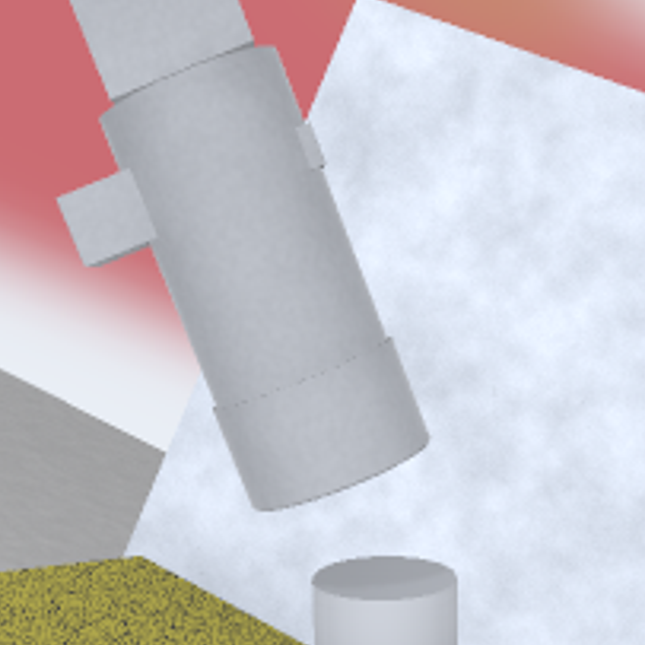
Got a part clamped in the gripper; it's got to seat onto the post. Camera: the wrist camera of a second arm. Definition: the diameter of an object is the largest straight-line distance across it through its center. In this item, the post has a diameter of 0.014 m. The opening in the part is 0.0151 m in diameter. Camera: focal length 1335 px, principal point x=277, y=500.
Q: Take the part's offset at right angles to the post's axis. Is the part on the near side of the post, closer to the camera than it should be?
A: No

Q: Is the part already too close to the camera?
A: No

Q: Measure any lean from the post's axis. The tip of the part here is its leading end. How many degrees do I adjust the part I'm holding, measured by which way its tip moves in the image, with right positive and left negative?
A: -20°

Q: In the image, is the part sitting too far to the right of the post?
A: No

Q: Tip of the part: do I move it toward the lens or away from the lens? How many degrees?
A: Away from the lens, 4°
